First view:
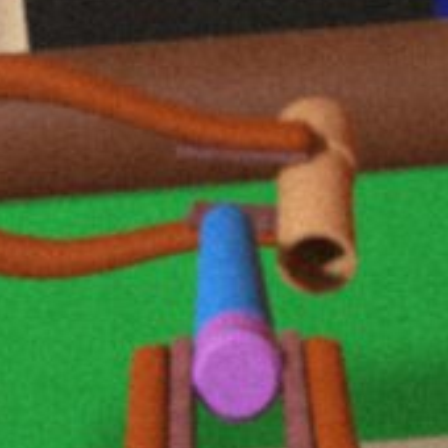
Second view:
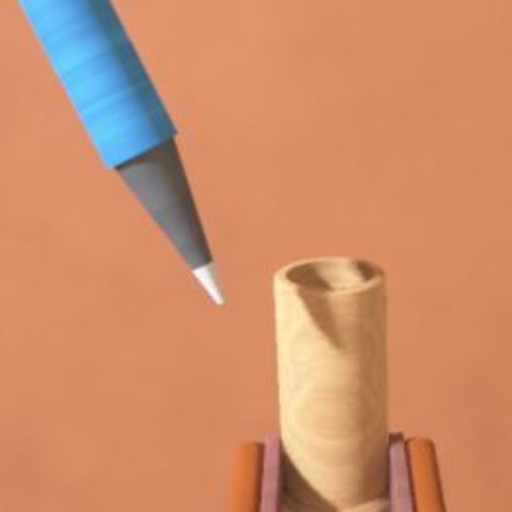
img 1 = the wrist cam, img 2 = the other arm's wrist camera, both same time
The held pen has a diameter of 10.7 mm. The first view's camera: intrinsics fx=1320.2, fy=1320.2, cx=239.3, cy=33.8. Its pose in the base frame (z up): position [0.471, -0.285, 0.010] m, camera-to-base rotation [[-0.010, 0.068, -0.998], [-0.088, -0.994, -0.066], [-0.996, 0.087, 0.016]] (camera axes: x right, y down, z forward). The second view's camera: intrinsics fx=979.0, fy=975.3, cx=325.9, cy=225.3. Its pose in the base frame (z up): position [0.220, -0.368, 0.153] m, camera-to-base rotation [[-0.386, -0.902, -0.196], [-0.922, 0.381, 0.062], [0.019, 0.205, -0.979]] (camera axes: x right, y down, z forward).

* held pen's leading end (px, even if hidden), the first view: [226, 213]
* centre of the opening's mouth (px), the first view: [316, 262]
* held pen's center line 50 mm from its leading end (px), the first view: [229, 254]
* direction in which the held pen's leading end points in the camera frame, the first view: [-0.02, -0.01, 1.00]
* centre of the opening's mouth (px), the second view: [330, 273]
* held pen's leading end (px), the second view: [221, 302]
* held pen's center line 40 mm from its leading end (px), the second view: [86, 41]
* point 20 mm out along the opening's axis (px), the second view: [326, 150]
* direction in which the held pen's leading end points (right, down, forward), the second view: [0.44, 0.89, 0.16]
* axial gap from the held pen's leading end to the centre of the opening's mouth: 2 mm
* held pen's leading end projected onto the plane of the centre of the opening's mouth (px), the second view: [222, 318]
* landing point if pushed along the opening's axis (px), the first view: [227, 207]
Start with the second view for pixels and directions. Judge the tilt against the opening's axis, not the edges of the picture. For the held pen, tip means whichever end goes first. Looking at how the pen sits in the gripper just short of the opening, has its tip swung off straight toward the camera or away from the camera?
Its tip has swung 6.9° toward the camera.
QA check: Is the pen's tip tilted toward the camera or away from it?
The tip is tilted 6.9° toward the camera.
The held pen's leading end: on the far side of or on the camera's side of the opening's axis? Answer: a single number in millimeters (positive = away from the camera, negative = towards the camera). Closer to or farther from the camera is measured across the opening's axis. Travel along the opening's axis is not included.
-18
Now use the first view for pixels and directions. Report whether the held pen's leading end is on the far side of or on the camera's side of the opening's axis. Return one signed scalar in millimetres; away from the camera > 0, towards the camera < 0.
-13
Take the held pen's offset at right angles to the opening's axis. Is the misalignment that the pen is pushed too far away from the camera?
No
